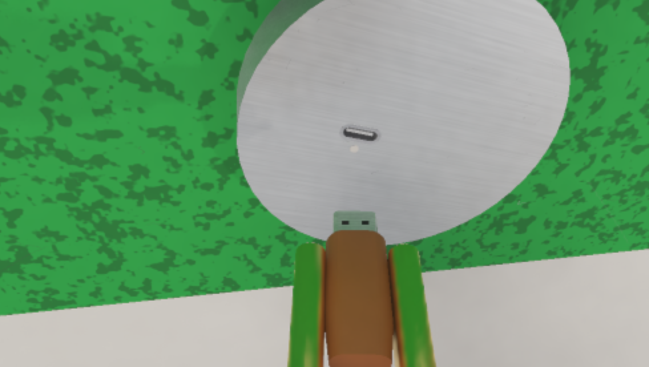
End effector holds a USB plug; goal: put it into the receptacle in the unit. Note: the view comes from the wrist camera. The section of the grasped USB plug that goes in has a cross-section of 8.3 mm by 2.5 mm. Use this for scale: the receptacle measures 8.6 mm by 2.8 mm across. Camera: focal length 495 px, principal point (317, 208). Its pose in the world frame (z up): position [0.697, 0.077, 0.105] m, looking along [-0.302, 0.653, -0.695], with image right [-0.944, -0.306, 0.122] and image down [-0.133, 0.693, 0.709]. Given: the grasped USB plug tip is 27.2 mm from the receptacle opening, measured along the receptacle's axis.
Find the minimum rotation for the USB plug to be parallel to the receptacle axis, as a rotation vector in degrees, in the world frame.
[2, -8, 0]
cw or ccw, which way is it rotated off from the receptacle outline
ccw
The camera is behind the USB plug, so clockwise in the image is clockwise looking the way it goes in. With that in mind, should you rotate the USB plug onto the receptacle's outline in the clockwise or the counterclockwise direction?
Rotate it in the clockwise direction.
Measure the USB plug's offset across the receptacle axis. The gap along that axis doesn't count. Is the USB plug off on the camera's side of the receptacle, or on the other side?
the camera's side
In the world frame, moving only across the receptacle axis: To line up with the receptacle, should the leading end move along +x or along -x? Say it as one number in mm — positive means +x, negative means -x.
-6.6
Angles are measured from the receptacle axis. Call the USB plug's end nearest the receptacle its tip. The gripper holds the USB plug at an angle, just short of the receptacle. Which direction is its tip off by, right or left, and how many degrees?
Right, 8 degrees
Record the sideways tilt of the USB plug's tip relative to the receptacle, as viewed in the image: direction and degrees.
Right, 8°
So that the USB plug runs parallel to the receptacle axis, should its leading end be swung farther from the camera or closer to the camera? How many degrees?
Closer, 3°
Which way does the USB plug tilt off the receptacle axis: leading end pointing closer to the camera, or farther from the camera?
Farther
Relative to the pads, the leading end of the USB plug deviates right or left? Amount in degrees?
0°
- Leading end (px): (354, 214)
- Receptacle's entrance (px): (360, 134)
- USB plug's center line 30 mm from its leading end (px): (360, 359)
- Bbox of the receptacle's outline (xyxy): [342, 127, 377, 141]
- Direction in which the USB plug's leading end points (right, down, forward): [0.03, -0.70, 0.71]
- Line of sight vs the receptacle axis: 39°
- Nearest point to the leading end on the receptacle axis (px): (385, 218)
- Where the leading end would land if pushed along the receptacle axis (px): (333, 129)
